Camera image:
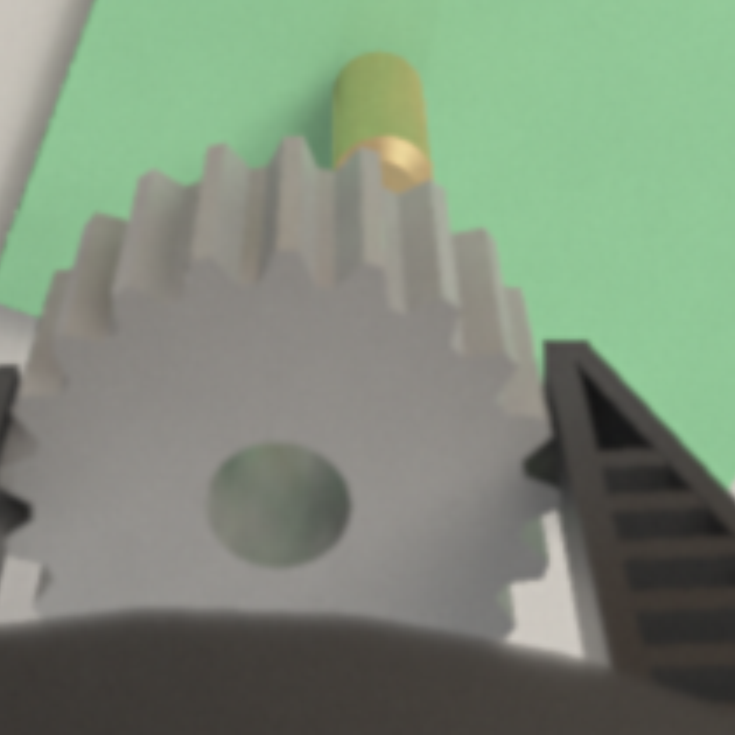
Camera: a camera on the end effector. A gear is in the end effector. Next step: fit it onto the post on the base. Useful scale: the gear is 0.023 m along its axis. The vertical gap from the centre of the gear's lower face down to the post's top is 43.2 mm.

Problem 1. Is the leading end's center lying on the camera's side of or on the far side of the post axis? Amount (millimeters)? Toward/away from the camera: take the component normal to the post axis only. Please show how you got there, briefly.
Leading end at (284, 368), post at (383, 190)
Gap along the axis ≈ 43.2 mm
Pushed straight on, it lands at (293, 179)
Its miss has a component of 11.8 px towards the camera
Scale that way ≈ 8.79 px/mm
Offset = 11.8 / 8.79 = 1.3 mm
So: 1.3 mm to the camera's side
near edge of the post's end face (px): (383, 161)
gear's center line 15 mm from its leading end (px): (280, 454)
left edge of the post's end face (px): (351, 191)
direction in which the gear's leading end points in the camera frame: [0.03, -0.40, 0.91]
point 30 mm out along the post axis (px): (390, 315)
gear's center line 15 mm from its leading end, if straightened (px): (280, 454)
